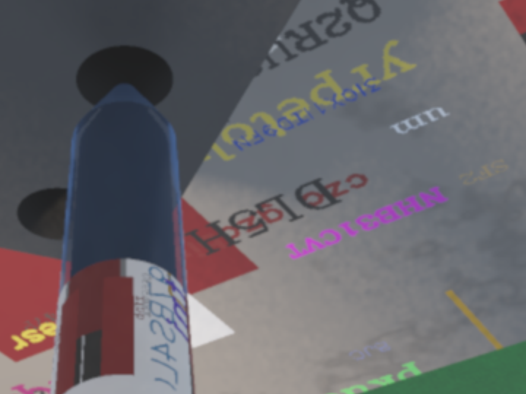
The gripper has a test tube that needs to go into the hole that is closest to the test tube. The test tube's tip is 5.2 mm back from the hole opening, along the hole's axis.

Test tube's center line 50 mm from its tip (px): (123, 312)
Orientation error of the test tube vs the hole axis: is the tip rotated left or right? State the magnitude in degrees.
0°
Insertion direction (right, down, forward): [0.01, -0.66, 0.76]
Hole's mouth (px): (124, 80)
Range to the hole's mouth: 17.8 cm
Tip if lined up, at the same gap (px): (124, 102)
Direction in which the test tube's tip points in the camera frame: [0.02, -0.46, 0.89]
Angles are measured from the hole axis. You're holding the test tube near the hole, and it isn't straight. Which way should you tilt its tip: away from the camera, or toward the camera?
toward
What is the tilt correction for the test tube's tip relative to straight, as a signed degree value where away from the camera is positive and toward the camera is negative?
-14°
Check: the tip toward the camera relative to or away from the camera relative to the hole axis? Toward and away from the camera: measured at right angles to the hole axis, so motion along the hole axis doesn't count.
Toward
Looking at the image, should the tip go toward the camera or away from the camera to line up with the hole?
Away
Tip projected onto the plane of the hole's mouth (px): (124, 71)
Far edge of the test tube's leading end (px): (124, 103)
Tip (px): (124, 93)
